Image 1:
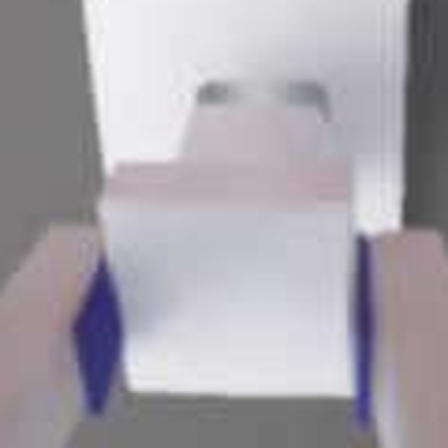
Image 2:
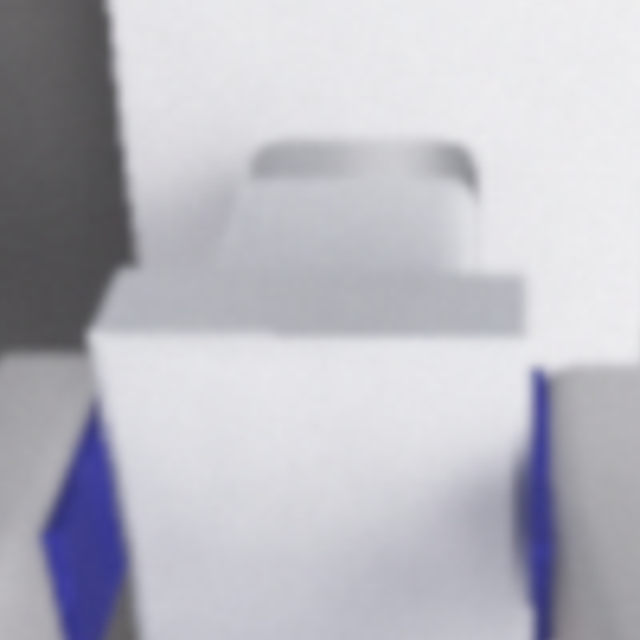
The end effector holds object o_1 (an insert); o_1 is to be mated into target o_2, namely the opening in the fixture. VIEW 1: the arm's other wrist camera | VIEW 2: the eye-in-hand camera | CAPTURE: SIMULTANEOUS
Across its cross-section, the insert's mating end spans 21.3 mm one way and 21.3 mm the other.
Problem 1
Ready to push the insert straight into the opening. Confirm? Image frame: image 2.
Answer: Yes. It's lined up and straight, so guide it straight in.
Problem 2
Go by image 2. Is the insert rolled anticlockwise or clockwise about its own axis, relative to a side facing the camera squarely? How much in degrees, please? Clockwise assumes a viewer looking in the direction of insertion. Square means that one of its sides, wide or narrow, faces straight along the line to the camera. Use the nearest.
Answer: anticlockwise, 11.5°
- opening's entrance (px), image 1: [263, 141]
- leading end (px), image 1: [257, 167]
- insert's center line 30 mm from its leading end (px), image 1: [237, 283]
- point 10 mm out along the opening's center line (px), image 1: [257, 172]
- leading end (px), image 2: [359, 285]
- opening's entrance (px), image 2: [366, 243]
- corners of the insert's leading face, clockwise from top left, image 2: [235, 178], [475, 179], [477, 384], [253, 382]
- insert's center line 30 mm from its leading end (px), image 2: [325, 478]
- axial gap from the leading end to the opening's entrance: 9 mm
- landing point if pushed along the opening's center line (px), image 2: [367, 242]
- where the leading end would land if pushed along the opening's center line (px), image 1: [262, 141]
